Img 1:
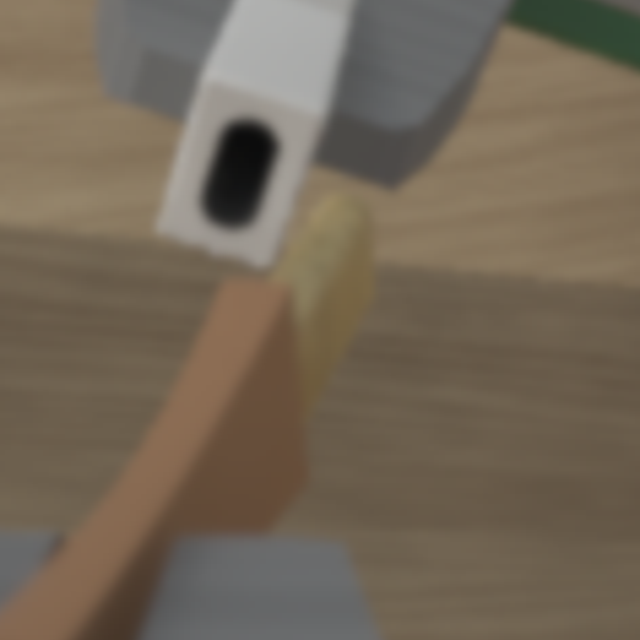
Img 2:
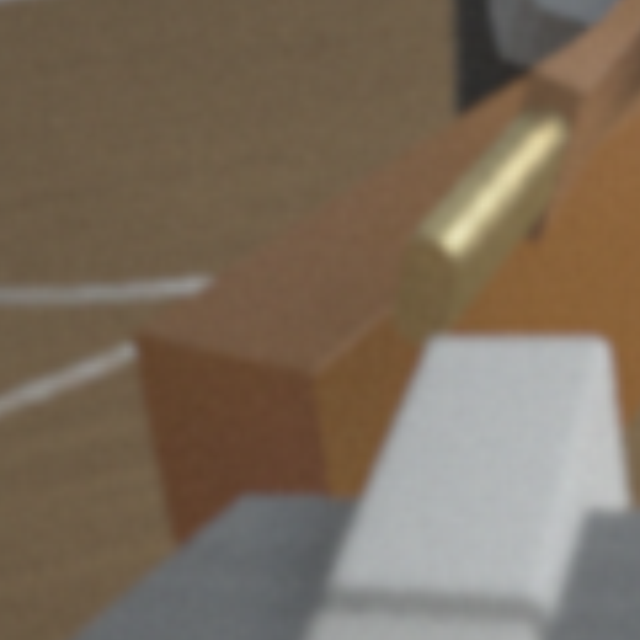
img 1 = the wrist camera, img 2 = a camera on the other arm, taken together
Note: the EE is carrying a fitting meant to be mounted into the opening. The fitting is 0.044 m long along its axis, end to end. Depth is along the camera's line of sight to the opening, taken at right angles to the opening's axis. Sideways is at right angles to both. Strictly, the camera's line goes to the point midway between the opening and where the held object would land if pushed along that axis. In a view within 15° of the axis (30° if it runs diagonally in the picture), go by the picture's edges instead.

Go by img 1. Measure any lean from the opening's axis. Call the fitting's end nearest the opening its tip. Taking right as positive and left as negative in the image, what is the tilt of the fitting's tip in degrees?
11°
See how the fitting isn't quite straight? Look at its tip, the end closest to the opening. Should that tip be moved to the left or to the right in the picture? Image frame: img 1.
Left
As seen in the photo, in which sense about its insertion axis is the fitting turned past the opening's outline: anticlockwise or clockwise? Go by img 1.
anticlockwise
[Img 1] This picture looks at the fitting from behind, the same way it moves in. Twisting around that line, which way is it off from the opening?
Counterclockwise.
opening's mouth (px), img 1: [239, 175]
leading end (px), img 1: [348, 250]
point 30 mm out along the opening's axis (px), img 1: [150, 451]
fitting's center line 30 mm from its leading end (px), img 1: [171, 547]
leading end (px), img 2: [424, 293]
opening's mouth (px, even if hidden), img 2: [535, 444]
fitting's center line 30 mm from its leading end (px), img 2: [609, 70]
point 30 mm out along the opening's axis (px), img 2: [623, 160]
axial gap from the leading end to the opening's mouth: 9 mm
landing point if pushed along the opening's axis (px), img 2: [375, 398]
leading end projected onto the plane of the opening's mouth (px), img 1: [360, 179]
